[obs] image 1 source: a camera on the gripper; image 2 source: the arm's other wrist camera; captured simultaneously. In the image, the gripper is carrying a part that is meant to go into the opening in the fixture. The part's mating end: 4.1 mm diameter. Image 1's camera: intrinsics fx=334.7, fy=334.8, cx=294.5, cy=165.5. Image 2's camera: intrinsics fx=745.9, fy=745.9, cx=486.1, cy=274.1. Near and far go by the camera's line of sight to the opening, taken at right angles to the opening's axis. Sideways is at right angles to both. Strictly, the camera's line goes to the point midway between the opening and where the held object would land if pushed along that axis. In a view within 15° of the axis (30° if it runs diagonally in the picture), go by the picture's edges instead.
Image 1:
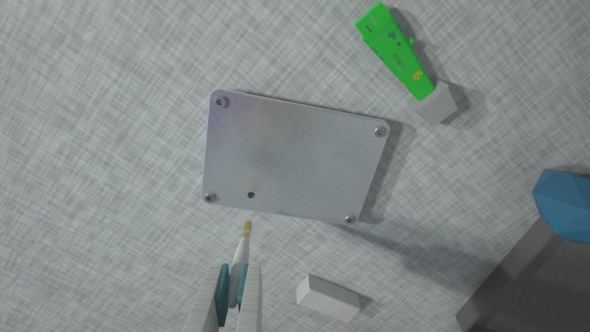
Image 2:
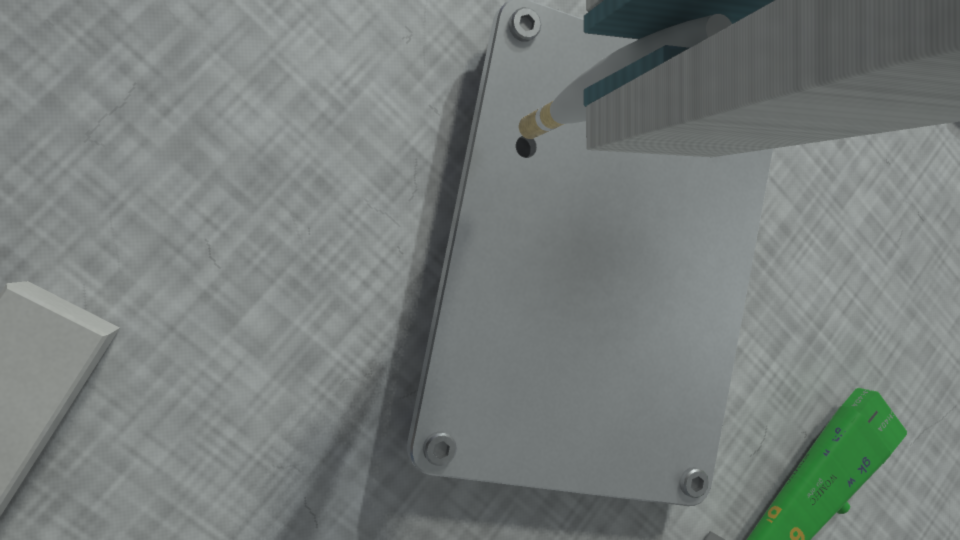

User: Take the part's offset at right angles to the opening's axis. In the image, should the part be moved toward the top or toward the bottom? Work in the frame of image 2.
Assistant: Bottom

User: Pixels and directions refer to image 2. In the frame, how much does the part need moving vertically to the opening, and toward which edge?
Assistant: 3 mm, toward the bottom edge

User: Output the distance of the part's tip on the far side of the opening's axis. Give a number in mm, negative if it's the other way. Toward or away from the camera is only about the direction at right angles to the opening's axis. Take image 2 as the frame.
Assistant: -6

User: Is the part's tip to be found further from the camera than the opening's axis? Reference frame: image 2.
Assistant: No

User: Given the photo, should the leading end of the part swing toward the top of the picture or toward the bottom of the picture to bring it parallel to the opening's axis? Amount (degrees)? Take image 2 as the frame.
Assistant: 1° up

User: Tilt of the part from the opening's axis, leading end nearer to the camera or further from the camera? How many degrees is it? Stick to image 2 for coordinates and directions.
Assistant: 1° nearer
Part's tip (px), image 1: (248, 223)
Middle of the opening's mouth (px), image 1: (251, 195)
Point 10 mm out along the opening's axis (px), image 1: (249, 204)
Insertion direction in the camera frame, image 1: [-0.02, -0.46, 0.89]
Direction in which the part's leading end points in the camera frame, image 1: [0.00, -0.46, 0.89]
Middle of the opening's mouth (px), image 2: (526, 146)
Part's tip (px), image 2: (529, 127)
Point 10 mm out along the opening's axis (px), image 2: (546, 138)
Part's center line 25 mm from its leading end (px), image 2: (595, 93)
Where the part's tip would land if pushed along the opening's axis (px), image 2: (494, 143)
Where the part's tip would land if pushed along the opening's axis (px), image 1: (251, 204)
